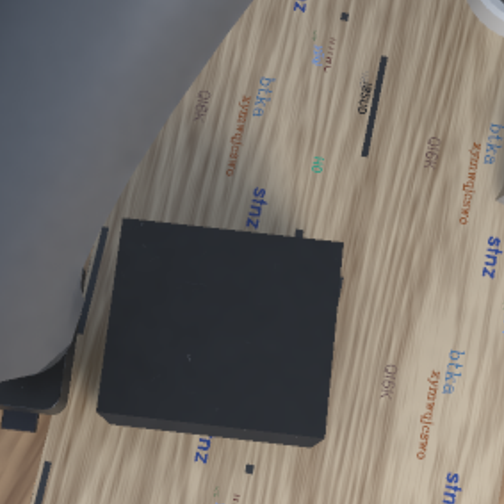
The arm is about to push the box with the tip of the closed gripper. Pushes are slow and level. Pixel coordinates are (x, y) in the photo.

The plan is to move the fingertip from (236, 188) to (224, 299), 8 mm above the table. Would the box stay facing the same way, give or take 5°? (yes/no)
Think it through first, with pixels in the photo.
In the photo, it goes mostly down.
The center of mass is at (221, 338). Projected to the push's height, it's at (220, 346).
The push's line passes through the center of mass.
Pushing down, through the center of mass, slides it with almost no turn.
Answer: yes
